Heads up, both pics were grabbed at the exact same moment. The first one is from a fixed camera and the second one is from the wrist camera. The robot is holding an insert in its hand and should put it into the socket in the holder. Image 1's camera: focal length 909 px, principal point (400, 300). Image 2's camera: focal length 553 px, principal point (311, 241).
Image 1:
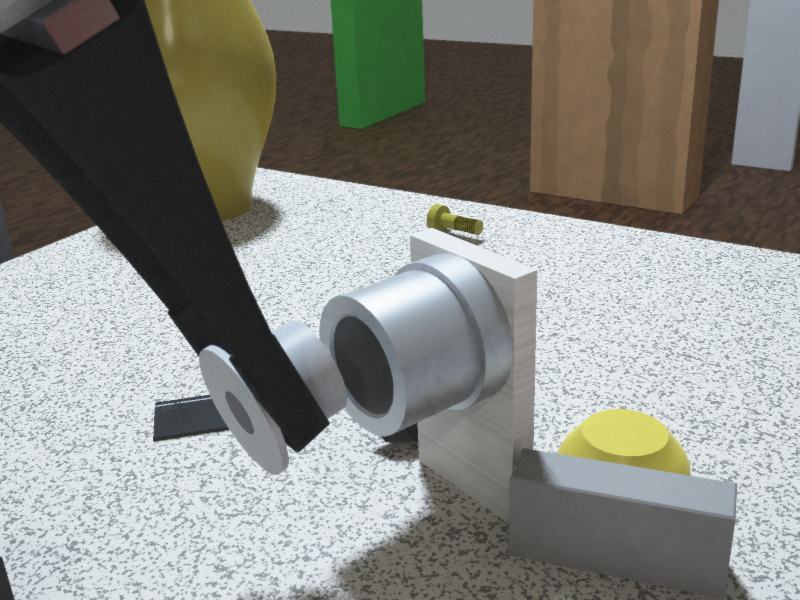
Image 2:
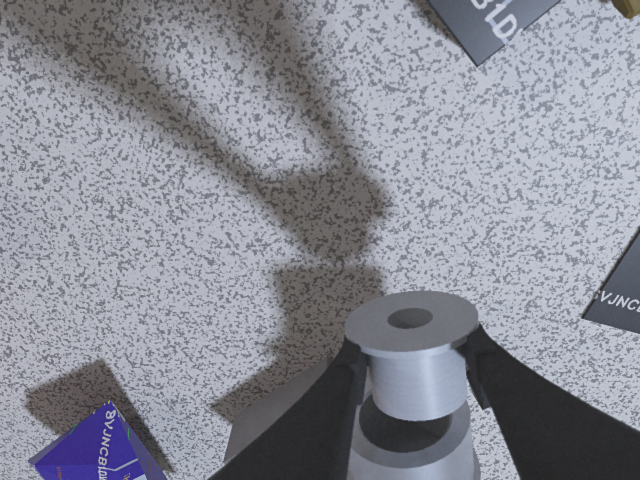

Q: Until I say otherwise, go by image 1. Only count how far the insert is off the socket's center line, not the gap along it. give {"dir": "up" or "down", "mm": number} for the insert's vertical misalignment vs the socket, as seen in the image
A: {"dir": "up", "mm": 5}
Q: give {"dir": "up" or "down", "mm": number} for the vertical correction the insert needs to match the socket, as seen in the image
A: {"dir": "down", "mm": 5}
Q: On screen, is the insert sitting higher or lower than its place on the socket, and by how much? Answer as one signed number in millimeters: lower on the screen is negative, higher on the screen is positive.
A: +5 mm
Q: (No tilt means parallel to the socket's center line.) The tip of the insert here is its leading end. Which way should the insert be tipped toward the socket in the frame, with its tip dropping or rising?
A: dropping
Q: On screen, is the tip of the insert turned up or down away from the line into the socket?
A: up
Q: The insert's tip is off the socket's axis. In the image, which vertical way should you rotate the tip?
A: Down
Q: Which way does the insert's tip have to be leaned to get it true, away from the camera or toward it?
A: Away
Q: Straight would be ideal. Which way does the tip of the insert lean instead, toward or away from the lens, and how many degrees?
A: Toward the lens, 6.1°
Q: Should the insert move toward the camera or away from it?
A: toward
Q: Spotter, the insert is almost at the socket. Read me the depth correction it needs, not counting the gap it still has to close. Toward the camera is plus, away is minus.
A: +4 mm
